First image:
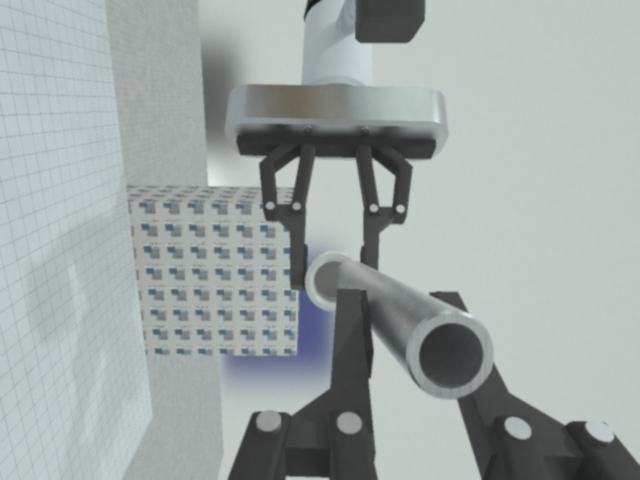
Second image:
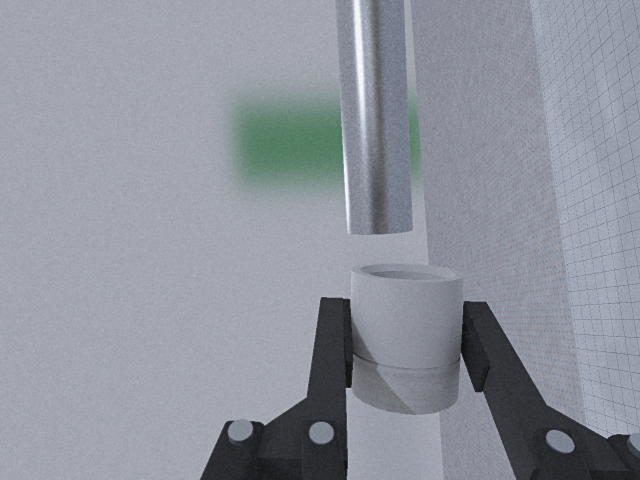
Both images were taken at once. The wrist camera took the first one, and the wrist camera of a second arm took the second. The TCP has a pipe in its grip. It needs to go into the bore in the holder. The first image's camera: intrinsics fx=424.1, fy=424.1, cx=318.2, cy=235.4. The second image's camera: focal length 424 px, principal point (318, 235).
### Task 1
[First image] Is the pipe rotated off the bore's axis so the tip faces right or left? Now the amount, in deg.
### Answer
5° left
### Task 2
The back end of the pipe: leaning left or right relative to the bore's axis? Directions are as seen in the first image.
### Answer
Right
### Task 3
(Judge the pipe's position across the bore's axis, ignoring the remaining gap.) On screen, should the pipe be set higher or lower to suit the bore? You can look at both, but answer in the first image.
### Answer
lower
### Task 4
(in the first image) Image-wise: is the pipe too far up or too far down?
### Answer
Too far up
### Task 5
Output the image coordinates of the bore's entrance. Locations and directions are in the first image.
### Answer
(334, 282)
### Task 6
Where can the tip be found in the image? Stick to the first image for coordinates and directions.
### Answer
(351, 277)
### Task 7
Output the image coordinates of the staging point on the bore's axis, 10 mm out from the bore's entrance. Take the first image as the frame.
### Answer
(334, 285)
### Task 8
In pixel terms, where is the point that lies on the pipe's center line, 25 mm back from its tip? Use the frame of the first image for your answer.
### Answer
(360, 284)
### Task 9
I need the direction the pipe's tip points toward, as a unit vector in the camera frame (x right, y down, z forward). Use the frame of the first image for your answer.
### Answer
[-0.07, -0.02, 1.00]
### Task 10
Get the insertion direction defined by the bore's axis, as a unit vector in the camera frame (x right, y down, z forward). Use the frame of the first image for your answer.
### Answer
[0.01, -0.02, 1.00]
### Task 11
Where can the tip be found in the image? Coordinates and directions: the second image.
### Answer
(379, 231)
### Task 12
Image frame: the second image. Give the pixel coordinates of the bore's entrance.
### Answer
(406, 271)
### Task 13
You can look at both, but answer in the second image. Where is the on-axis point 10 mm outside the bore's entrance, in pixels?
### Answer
(408, 234)
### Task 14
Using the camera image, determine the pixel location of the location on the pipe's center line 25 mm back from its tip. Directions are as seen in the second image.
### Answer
(375, 133)
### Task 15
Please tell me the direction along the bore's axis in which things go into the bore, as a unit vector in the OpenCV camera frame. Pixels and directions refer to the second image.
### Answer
[-0.02, 1.00, 0.09]
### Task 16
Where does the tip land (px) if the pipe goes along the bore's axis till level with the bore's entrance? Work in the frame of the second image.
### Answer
(378, 272)
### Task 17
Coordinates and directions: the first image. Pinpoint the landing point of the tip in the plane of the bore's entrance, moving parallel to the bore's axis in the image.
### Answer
(350, 275)
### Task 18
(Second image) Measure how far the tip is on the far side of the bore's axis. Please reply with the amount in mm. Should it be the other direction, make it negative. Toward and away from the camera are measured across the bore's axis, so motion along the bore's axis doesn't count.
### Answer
-5
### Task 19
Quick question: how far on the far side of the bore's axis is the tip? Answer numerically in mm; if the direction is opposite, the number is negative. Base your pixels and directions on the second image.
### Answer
-5
